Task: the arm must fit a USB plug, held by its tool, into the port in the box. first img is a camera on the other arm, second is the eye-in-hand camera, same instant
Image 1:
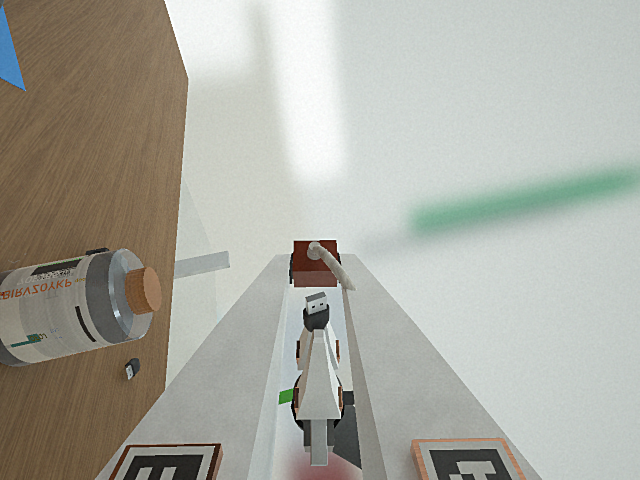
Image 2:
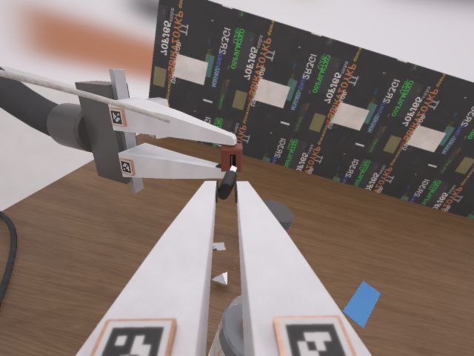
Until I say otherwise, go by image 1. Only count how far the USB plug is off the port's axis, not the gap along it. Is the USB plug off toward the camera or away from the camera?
toward the camera
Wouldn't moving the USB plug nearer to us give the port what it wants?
No
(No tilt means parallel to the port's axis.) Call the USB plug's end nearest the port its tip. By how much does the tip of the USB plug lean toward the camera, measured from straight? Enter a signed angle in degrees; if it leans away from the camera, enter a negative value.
-10°
